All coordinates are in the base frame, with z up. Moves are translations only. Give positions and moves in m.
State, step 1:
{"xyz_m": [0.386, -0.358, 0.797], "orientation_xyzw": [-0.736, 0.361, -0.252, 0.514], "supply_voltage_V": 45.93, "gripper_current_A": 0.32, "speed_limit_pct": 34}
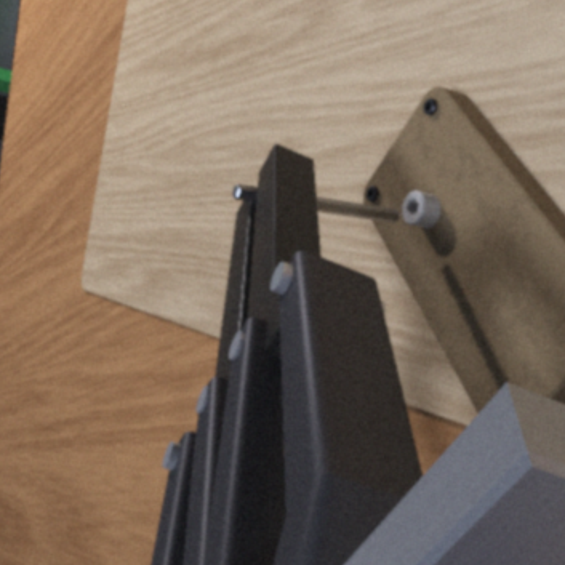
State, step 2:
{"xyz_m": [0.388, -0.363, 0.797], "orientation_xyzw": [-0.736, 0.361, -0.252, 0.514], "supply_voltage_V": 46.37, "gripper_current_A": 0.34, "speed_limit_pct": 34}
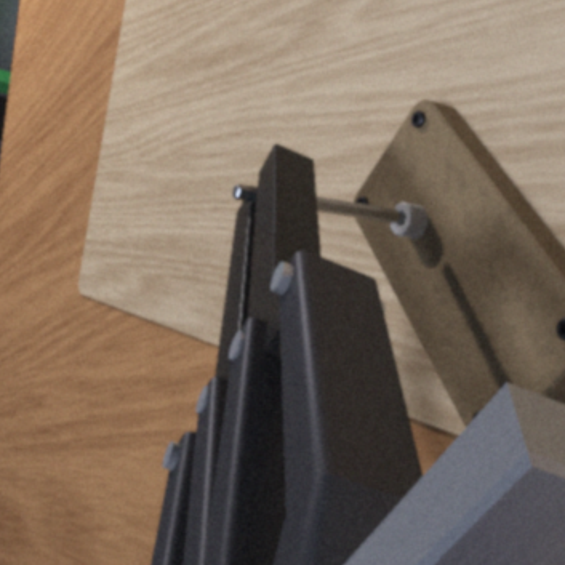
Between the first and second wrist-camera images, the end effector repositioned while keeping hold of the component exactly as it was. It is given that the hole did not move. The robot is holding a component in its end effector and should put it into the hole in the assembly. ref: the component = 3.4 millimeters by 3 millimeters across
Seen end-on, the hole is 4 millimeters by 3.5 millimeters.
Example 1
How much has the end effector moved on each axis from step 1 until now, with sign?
[0.002, -0.005, 0.000]
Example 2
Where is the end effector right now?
[0.388, -0.363, 0.797]
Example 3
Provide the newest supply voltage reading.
46.37 V
